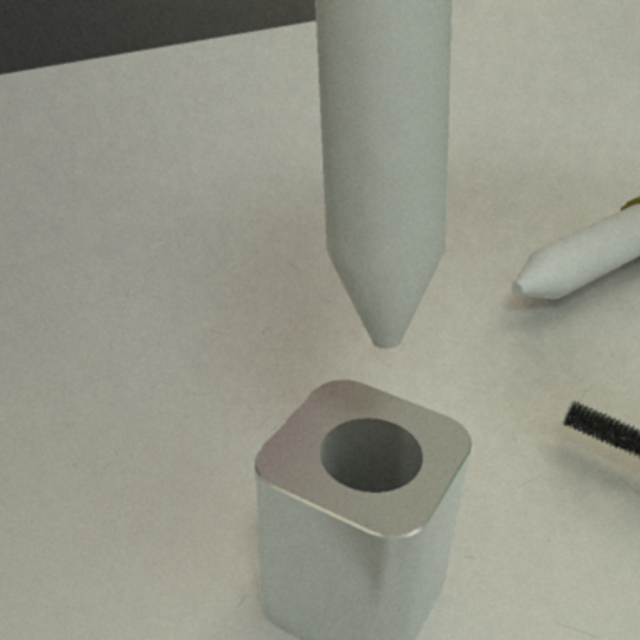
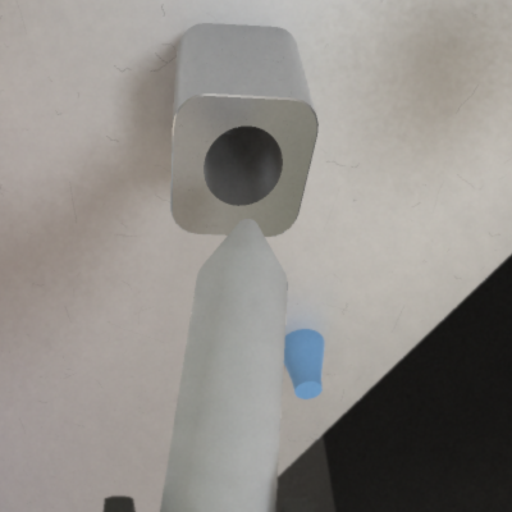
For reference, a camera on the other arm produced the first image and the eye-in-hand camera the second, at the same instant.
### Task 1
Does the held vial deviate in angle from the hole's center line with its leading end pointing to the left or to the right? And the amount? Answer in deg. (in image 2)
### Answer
Right, 8°
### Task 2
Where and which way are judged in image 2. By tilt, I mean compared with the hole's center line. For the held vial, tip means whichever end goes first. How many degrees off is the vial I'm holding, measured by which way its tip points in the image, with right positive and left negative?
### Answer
8°
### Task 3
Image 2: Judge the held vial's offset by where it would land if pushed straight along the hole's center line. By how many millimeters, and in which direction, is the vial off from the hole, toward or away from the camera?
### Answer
1.2 mm toward the camera
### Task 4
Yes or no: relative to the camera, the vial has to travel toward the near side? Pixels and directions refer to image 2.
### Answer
No
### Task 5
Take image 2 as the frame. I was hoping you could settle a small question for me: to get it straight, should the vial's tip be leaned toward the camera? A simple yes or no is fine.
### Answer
No
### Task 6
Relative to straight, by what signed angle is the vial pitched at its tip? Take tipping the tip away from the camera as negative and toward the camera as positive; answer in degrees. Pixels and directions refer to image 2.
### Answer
+7°
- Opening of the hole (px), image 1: (371,453)
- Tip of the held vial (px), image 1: (386,342)
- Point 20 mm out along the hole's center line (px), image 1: (376,400)
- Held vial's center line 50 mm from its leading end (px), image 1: (384,145)
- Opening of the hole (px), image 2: (242,168)
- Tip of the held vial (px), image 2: (247,227)
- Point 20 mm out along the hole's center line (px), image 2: (245,197)
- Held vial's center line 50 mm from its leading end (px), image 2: (234,349)
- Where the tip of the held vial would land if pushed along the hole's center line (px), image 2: (241,165)
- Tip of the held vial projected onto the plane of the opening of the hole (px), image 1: (375,453)
